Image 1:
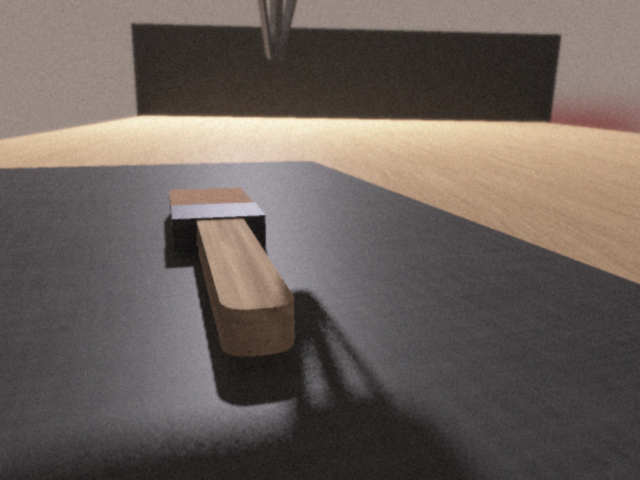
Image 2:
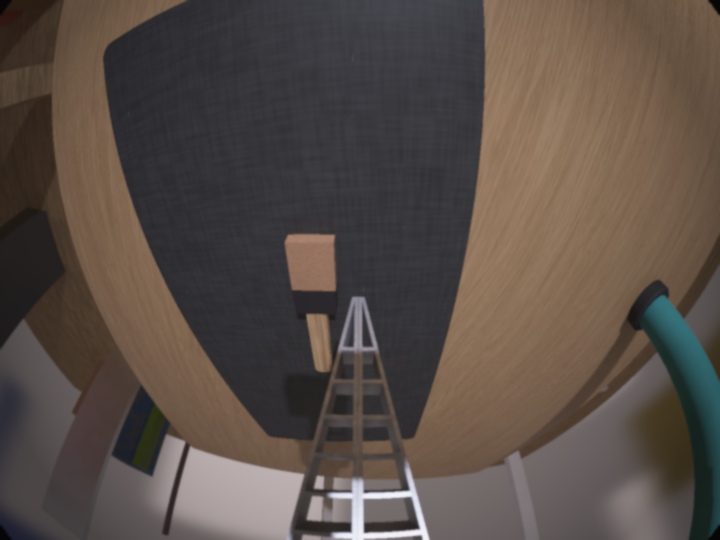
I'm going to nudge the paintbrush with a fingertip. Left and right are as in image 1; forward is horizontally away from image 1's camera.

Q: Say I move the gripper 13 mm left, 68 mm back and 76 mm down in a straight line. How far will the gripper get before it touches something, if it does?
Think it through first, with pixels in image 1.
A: Path of the gripper's tip: (274, 58) to (229, 241)
Height above the table: 77 mm to 0 mm
After 85 mm, a finger hits the paintbrush at (240, 209).
Answer: About 85 mm
